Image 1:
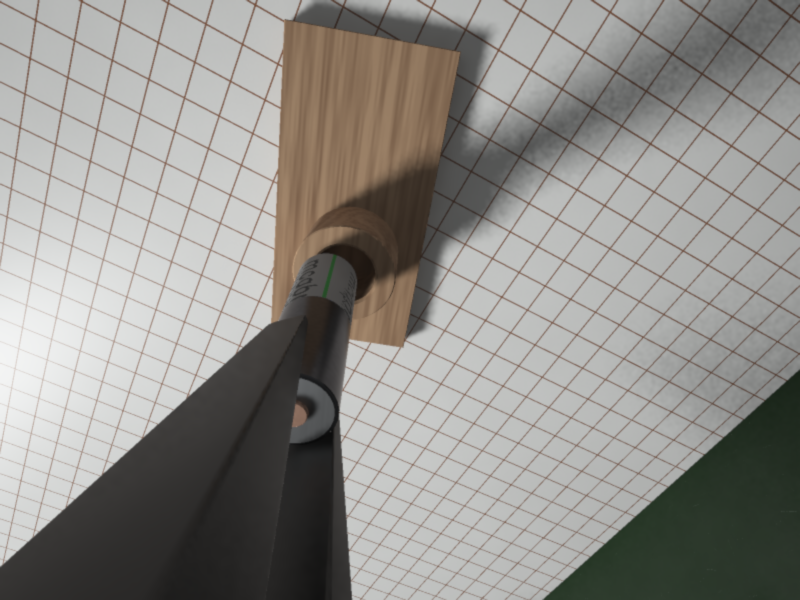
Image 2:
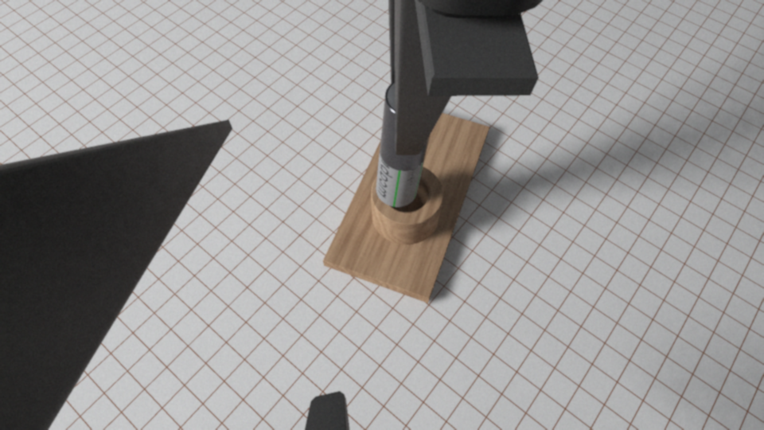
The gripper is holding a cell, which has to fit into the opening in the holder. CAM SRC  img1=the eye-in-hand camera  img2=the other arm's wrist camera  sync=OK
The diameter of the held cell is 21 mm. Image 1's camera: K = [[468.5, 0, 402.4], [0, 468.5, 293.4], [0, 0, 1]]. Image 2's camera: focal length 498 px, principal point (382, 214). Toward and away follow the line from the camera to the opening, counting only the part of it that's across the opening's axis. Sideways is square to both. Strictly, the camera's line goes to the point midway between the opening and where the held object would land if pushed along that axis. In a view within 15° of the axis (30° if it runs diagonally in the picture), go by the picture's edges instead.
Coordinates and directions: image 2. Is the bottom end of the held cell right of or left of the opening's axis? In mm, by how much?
5.7 mm left
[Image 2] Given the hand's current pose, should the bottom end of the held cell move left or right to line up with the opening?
right
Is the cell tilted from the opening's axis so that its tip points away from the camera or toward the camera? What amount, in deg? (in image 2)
1° away
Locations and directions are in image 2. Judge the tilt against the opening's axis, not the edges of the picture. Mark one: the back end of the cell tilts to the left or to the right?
right
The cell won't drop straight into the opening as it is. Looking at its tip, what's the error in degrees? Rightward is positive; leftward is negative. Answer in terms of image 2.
-3°
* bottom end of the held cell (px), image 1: (327, 280)
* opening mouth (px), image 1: (343, 275)
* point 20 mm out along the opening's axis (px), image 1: (335, 300)
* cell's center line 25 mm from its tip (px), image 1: (318, 314)
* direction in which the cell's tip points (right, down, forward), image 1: [-0.03, -0.45, 0.89]
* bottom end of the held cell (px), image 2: (396, 189)
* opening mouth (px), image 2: (407, 192)
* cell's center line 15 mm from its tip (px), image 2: (399, 173)
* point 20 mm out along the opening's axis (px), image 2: (409, 170)
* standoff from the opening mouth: 2.5 mm
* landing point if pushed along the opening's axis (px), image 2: (396, 192)
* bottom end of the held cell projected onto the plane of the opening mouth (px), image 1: (328, 277)
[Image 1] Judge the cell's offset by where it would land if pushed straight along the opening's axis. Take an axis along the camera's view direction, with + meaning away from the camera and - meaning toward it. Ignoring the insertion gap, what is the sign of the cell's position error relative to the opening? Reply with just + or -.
+
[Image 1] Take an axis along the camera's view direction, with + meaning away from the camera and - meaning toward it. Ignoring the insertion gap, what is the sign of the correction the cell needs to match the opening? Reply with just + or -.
-
